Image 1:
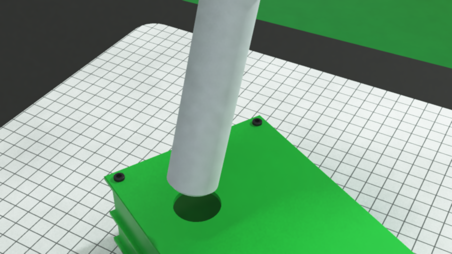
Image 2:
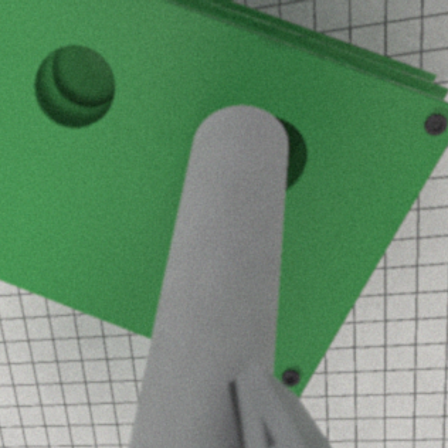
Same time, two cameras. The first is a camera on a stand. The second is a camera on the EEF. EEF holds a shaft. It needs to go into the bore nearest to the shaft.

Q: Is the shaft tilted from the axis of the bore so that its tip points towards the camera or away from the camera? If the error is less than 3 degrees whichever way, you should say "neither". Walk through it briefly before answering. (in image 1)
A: If it were straight, the shaft would be seen about 46° from end-on
It's seen about 57° from end-on
Its rear end leans 57 - 46 = 11° away from the camera, so its tip points towards the camera
Final answer: Towards

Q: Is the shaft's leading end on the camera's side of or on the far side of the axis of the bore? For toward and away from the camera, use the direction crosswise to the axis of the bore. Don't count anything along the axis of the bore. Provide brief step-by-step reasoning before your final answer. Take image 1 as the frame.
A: Image 1: tip at [191, 184], bore at [197, 204]
Image 2: tip at [240, 143], bore at [263, 158]
Let g be the gap along the axis, d the offset away from image 1's camera, and s the offset to the right in image 1
s ≈ -2.0 mm
In image 1 it looks 8.2 mm out along the axis: 0.7 g + 0.71 d = 8.2
In image 2 it looks -5.1 mm across the axis (right is positive): 0.57 d - 0.82 s = -5.1
Solving: g = 23.7 mm, d = -11.8 mm
Final answer: Camera's side

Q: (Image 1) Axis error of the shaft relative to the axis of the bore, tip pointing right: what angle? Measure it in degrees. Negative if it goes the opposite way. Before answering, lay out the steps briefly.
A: Tip at [191, 184]
50 mm back along its center line: [214, 74]
If it were straight, that would be at [187, 84]
The difference has a component of 27.5 px right
At about 2.7 px/mm, that's 27.5 / 2.7 = 10.2 mm
Its rear end leans asin(10.2 / 50) = 12° that way, so its tip points left
Final answer: -12
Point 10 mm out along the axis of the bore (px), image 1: [196, 188]
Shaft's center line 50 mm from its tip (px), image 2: [221, 276]
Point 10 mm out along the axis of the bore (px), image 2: [263, 169]
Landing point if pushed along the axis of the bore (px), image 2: [241, 119]
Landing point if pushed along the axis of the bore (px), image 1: [193, 223]

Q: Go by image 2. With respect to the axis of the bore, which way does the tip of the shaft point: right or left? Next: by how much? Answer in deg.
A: Right, 1 degree
